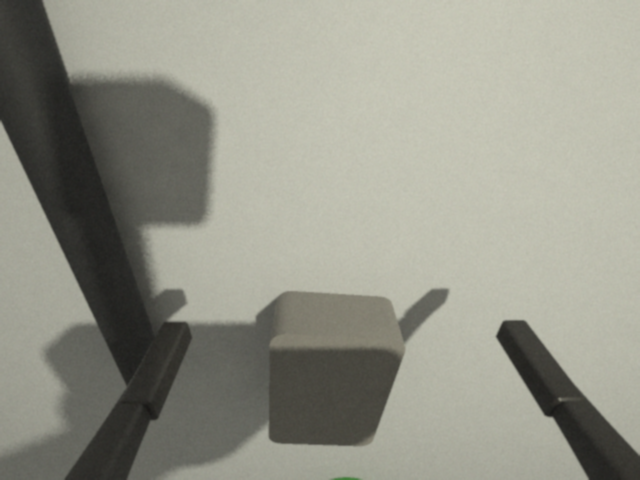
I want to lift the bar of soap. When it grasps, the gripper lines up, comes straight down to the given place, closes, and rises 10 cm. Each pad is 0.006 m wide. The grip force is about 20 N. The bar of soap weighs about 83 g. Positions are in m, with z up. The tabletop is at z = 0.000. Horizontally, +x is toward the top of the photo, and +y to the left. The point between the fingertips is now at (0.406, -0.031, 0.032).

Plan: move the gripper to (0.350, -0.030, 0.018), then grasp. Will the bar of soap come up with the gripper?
Yes

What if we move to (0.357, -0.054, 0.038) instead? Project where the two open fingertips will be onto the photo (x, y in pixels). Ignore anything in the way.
(270, 424) and (523, 422)

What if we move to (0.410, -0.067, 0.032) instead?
(299, 320) and (609, 319)

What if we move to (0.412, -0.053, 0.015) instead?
(262, 282) and (537, 282)
